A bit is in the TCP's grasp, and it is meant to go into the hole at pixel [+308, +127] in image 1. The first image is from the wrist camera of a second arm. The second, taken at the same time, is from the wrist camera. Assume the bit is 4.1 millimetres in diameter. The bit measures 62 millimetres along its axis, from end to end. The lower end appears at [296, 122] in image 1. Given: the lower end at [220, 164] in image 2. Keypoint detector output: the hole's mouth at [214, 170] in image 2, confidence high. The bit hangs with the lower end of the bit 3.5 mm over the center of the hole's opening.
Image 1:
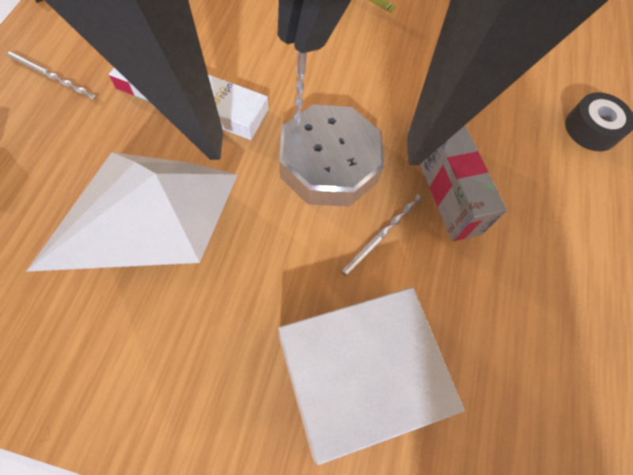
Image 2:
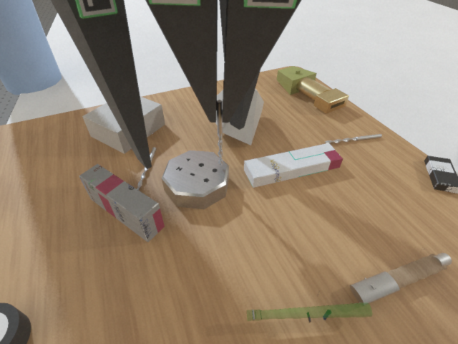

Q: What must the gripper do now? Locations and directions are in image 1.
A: Move the bit 6.3 mm to the right. Then guide it straight in.
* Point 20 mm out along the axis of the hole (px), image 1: [310, 101]
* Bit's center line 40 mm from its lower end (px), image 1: [301, 60]
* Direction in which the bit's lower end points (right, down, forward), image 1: [-0.09, 0.43, 0.90]
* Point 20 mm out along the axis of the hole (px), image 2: [214, 152]
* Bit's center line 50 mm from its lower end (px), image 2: [219, 115]
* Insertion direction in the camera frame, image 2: [0.01, 0.71, 0.70]
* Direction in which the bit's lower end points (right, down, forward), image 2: [0.02, 0.68, 0.73]
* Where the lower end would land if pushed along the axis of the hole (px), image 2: [220, 167]
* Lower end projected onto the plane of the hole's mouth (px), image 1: [296, 126]
